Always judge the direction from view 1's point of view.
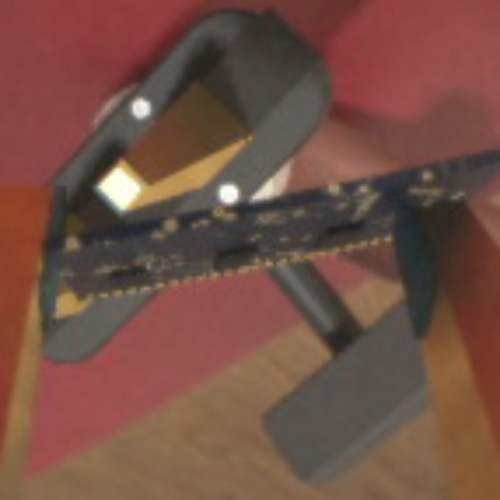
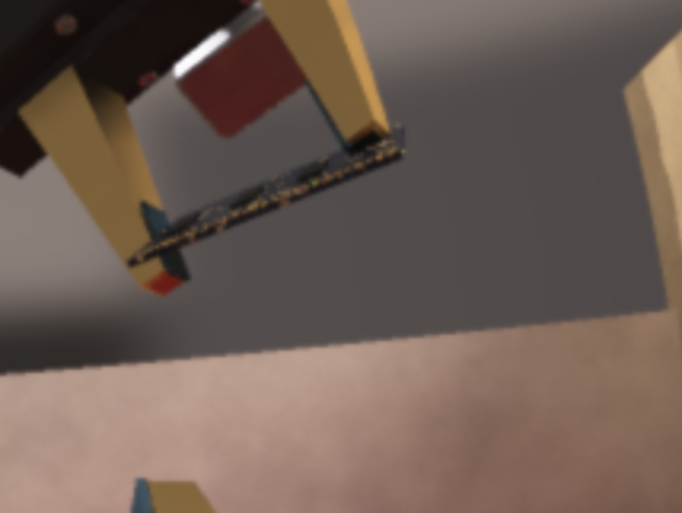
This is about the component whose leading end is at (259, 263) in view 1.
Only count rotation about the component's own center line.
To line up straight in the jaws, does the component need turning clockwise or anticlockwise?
Clockwise
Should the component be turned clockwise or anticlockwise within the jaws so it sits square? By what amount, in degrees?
Clockwise, 13 deg
